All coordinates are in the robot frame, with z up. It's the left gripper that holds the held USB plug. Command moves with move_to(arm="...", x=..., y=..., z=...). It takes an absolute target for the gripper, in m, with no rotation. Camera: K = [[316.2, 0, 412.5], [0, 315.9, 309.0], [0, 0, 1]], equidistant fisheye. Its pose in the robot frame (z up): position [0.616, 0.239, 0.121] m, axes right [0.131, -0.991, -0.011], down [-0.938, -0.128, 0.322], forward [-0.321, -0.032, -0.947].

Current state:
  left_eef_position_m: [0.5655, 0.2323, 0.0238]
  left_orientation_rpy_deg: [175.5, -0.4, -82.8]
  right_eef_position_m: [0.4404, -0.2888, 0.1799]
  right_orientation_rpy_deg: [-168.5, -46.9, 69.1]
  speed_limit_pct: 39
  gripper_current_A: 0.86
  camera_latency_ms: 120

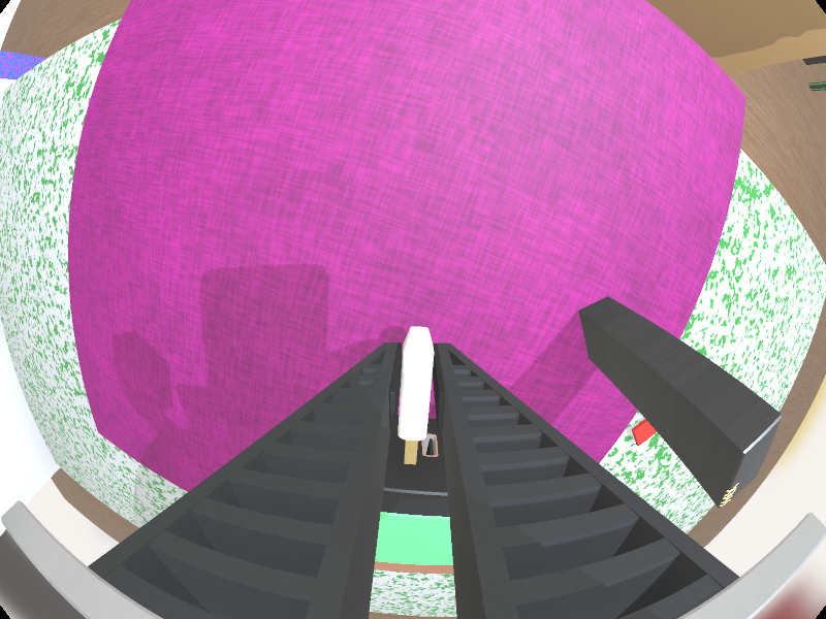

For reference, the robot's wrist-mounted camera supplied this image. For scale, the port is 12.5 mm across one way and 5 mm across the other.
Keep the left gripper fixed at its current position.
move_to(arm="left", x=0.5655, y=0.2323, z=0.0238)
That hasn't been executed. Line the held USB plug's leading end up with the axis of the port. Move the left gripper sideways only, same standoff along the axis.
move_to(arm="left", x=0.5655, y=0.2243, z=0.0153)
